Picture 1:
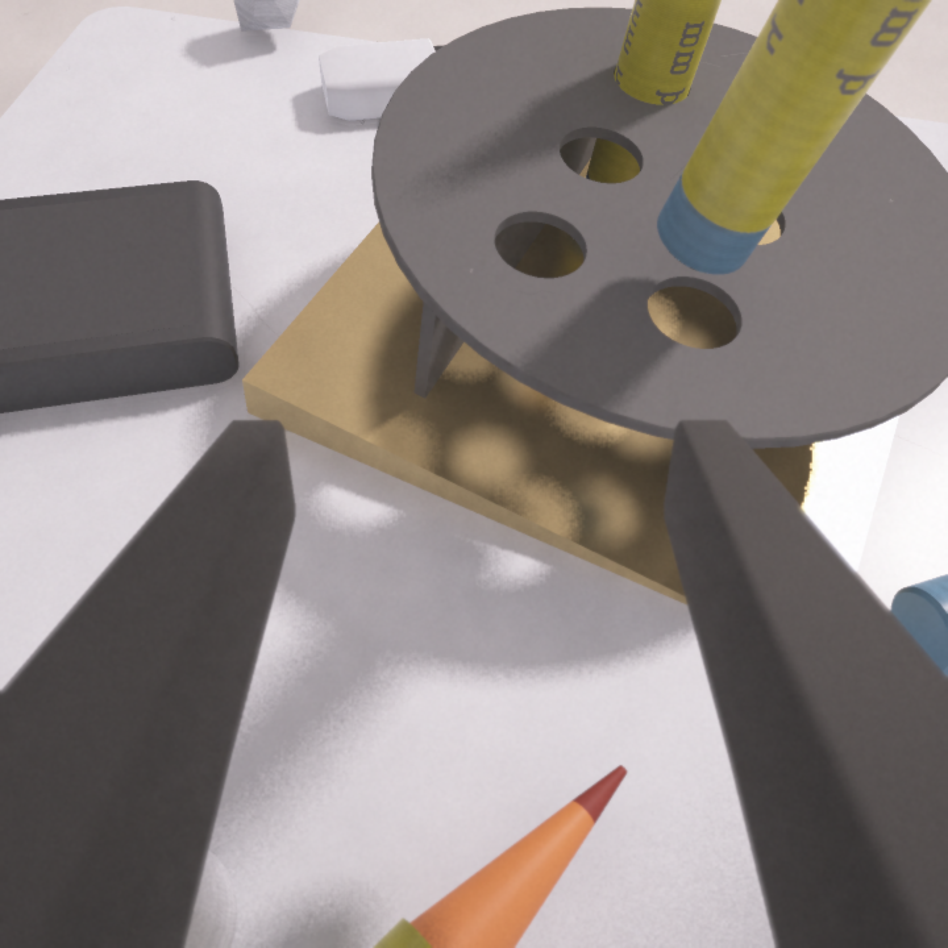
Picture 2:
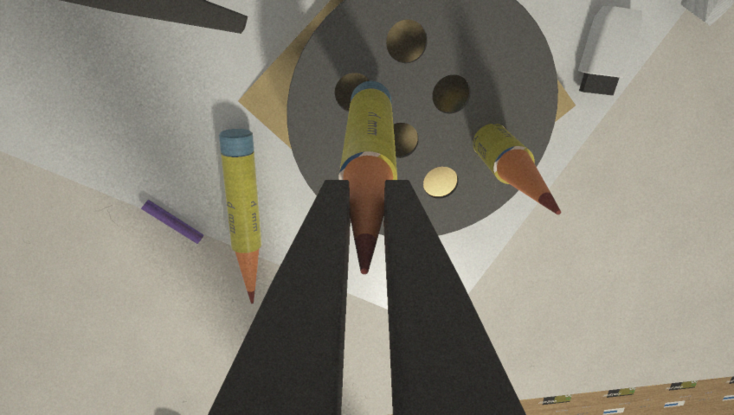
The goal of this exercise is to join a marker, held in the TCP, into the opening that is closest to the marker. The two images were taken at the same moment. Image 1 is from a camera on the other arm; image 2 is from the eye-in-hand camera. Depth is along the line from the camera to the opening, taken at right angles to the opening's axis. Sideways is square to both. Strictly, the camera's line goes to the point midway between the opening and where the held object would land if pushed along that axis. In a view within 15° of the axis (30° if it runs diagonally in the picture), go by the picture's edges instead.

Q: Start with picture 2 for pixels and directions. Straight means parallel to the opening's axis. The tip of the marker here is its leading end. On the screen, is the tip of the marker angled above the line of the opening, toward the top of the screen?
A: Yes

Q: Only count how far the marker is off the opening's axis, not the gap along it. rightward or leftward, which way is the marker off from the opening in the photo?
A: rightward

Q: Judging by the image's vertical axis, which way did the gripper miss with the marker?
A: Down

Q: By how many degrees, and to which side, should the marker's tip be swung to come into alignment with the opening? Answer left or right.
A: 5 degrees, left

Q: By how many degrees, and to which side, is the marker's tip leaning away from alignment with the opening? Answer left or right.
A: 5 degrees, right

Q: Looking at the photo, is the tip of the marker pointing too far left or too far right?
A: It's pointing too far right.
